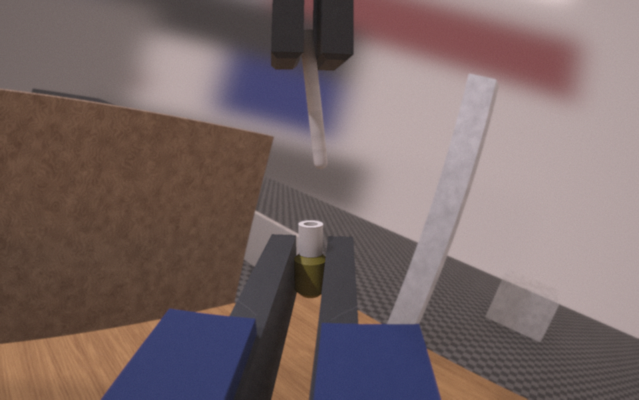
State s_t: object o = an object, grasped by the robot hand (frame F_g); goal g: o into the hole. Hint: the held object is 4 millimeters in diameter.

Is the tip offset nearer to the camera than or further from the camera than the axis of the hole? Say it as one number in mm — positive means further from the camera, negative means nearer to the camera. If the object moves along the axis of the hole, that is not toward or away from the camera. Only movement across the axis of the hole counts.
-0.9
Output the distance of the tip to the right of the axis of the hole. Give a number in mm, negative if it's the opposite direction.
3.1
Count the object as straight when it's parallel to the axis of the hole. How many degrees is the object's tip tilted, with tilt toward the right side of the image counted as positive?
7°
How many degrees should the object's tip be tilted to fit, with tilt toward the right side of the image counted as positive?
-7°
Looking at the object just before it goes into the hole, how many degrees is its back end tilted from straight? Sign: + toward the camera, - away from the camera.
+4°
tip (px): (321, 168)
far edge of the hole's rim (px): (310, 221)
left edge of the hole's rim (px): (303, 223)
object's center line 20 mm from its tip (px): (313, 100)
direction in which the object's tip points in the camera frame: [0.11, 0.96, 0.28]
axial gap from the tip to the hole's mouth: 17.1 mm
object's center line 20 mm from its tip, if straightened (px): (322, 100)
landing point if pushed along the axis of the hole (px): (320, 224)
